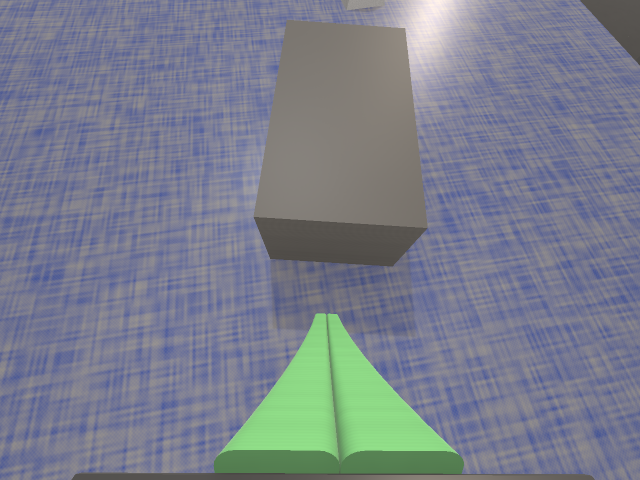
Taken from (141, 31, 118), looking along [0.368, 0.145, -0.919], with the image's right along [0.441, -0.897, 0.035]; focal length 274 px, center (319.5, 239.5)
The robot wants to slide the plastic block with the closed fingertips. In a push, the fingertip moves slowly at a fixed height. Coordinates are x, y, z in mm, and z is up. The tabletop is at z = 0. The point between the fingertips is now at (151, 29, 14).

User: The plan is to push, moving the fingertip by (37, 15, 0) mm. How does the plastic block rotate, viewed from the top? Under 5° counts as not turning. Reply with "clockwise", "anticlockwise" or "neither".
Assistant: neither
